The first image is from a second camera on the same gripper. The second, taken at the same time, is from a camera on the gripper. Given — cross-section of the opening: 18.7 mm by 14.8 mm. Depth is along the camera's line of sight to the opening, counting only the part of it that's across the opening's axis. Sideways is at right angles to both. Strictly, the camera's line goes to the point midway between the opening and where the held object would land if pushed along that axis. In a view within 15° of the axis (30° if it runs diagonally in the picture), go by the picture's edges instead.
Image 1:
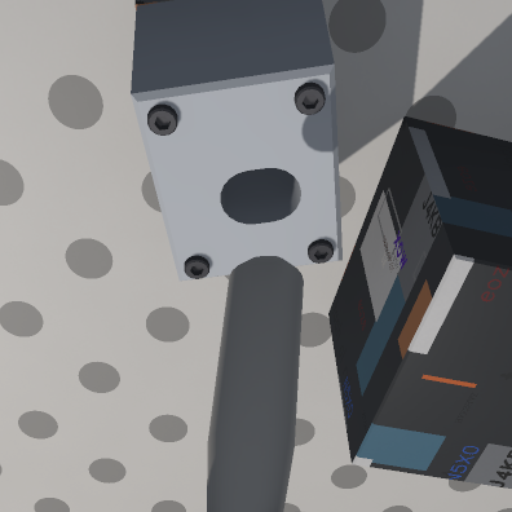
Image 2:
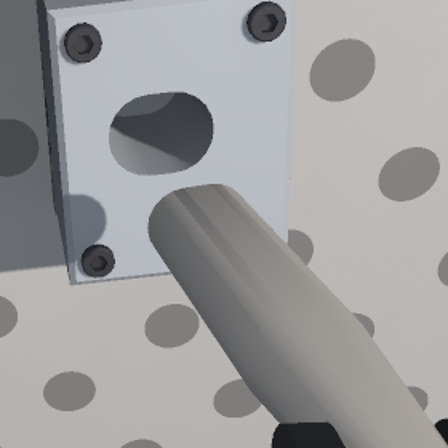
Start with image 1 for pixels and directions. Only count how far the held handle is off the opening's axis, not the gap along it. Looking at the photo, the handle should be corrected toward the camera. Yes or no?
No
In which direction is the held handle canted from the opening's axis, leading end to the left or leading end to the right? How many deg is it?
Right, 7°
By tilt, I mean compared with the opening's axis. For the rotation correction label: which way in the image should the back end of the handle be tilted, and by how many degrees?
Right, 7°
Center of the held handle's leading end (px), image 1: x=267, y=269
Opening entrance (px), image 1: x=260, y=197
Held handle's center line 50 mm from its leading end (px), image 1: x=249, y=466
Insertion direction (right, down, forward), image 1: [-0.05, -0.82, 0.57]
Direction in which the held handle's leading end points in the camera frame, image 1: [0.08, -0.82, 0.57]
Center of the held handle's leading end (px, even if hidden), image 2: x=188, y=211
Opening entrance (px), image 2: x=161, y=134
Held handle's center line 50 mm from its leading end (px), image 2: x=321, y=377
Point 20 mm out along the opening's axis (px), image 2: x=181, y=174
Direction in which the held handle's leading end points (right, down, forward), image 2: [-0.16, -0.51, 0.84]
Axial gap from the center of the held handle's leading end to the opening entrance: 28 mm
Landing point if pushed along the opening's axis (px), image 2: x=160, y=151
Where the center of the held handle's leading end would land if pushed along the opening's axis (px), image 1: x=260, y=185
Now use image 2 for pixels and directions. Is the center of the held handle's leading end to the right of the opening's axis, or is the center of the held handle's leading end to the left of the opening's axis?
Left
